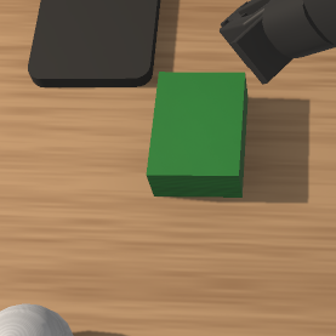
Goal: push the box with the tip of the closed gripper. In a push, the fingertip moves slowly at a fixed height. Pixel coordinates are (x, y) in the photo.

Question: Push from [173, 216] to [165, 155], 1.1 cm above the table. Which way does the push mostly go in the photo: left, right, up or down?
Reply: up

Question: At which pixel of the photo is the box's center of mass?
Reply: [200, 133]

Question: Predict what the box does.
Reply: It slides, and turns clockwise by about 20° (seen from above).
